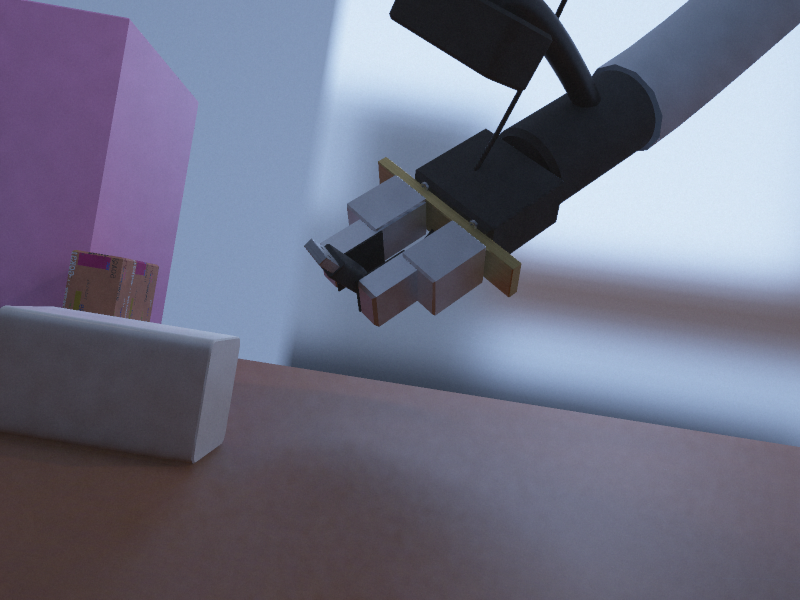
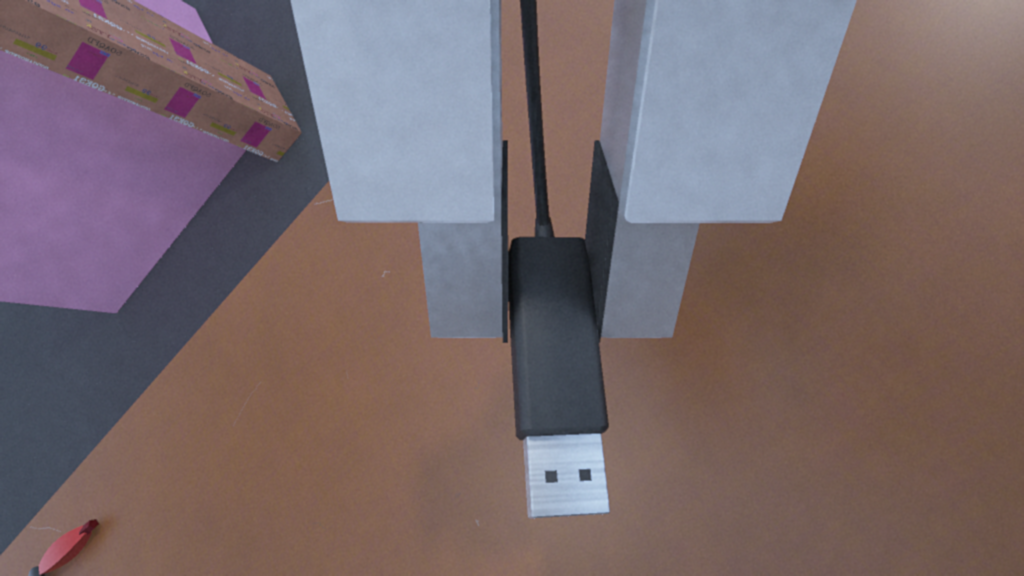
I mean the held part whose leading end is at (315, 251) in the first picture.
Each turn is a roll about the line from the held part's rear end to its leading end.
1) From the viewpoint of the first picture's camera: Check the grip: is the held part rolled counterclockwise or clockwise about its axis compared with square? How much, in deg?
clockwise, 7°
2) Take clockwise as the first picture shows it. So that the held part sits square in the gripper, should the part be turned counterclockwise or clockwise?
counterclockwise
